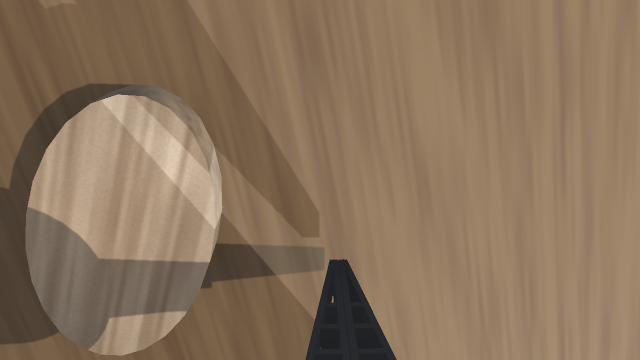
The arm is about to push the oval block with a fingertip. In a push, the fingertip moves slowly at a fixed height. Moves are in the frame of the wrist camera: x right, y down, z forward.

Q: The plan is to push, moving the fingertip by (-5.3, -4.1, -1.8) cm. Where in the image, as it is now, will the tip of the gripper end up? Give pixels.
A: (164, 145)

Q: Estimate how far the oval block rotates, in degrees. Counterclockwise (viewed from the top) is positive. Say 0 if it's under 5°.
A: 23
